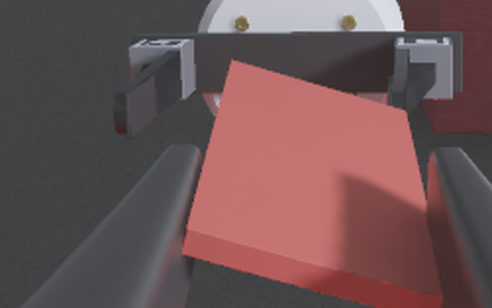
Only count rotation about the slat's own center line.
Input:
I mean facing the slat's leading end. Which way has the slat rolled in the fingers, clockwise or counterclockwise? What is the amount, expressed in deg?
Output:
17° counterclockwise
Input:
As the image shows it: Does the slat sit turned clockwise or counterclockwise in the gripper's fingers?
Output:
Clockwise
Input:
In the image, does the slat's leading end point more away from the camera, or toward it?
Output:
Away
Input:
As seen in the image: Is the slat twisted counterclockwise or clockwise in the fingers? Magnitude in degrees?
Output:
17° clockwise
